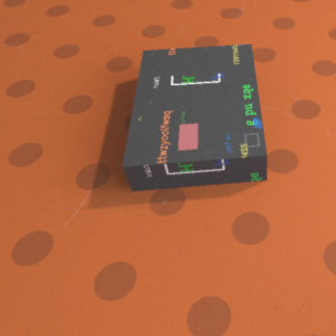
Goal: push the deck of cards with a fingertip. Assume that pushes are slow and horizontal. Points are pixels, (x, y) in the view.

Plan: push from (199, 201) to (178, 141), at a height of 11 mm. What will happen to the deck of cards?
It slides, and turns clockwise by about 5° (seen from above).
